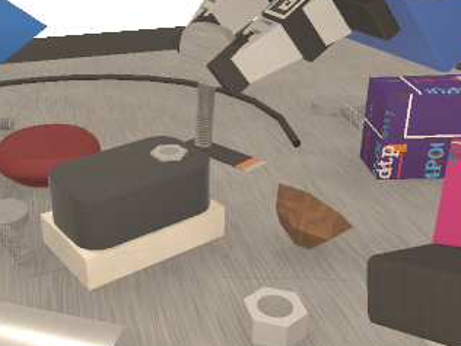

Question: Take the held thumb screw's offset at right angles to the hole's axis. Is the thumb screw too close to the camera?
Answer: No.
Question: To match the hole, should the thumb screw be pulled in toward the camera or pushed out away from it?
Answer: Pulled in
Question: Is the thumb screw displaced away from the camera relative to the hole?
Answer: Yes
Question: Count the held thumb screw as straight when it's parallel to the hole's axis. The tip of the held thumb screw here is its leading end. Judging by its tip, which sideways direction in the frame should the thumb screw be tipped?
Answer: Right
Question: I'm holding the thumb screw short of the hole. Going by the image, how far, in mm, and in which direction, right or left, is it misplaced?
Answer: 15.0 mm, right
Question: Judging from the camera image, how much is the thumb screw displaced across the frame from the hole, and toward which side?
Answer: 15.0 mm toward the right
